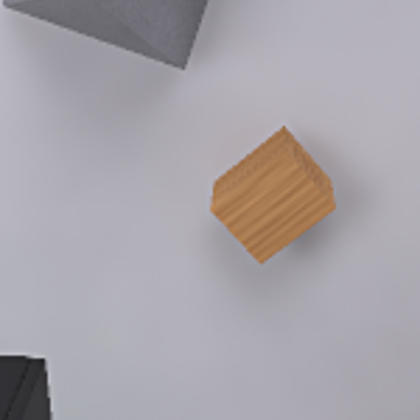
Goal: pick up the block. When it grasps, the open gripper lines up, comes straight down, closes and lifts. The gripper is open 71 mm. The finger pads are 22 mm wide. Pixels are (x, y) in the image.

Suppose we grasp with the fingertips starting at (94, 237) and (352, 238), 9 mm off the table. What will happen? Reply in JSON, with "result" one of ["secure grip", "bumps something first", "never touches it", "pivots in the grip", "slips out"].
{"result": "slips out"}
